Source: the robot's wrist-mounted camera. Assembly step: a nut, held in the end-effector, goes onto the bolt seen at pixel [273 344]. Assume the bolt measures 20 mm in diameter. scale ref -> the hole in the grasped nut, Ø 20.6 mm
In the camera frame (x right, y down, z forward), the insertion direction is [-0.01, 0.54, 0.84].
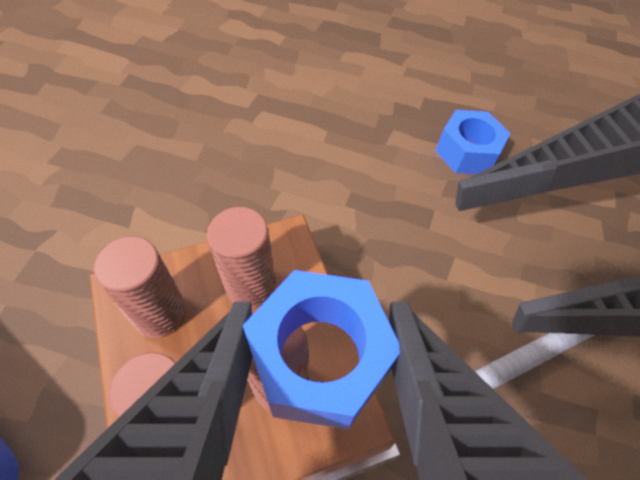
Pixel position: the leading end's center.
(319, 359)
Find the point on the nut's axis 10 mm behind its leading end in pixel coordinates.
(320, 347)
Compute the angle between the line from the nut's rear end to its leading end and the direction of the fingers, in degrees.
50°
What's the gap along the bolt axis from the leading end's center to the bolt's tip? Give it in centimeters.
0.66 cm
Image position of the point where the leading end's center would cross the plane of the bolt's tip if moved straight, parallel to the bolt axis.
(319, 367)
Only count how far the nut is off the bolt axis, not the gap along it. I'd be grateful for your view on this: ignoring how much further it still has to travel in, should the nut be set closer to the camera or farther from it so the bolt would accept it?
farther
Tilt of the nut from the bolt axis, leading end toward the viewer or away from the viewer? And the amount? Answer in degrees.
away, 1°
